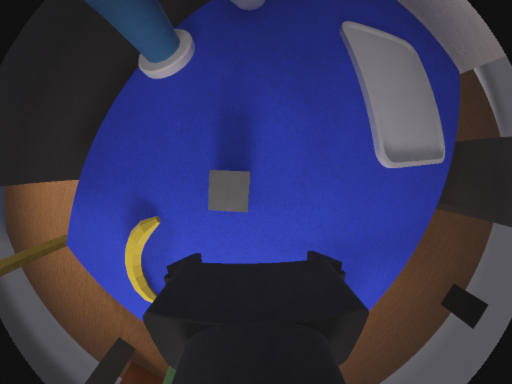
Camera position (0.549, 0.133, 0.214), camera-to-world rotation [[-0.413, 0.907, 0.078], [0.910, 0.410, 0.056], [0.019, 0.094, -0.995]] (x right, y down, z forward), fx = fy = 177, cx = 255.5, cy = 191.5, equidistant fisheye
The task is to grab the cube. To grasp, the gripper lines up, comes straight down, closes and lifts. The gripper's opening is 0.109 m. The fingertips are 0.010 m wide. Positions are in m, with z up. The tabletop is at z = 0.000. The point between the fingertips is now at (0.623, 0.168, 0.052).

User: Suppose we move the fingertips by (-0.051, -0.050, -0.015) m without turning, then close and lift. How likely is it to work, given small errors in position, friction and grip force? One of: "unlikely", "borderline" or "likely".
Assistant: likely
